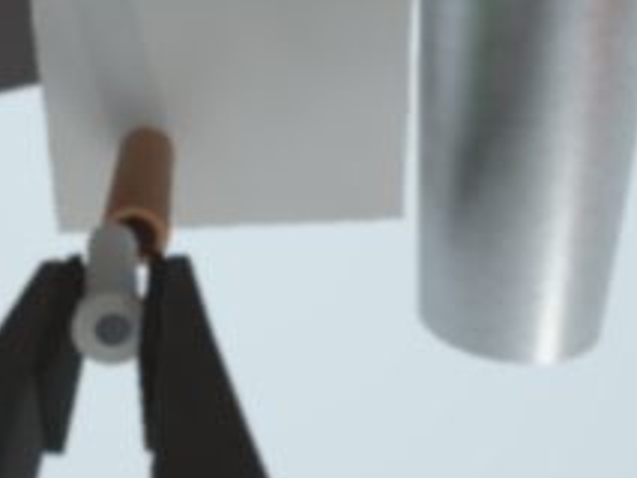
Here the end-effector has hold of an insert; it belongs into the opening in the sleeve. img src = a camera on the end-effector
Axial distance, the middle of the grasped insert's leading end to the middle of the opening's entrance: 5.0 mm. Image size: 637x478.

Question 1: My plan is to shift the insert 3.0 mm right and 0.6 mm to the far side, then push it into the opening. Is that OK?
Not yet. Swing the insert's back end 5.1° left and 3.9° to the far side, pivoting on its tip. Then make that move, and slide it straight in.

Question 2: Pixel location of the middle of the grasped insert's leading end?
(111, 245)

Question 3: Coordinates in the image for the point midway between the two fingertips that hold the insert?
(119, 289)

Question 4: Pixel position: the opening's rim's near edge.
(138, 215)

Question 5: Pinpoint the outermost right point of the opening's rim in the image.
(158, 241)

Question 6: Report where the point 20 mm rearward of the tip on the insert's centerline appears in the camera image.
(112, 312)

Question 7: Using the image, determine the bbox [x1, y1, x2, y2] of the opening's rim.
[109, 215, 158, 259]

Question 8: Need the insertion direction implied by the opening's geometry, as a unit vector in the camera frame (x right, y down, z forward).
[0.00, -0.35, 0.93]

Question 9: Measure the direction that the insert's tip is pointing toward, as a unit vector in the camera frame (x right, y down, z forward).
[-0.10, -0.31, 0.95]

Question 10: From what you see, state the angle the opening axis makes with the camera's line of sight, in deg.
26.1°

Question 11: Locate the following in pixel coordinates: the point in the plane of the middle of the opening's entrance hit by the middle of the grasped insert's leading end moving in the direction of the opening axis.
(114, 230)
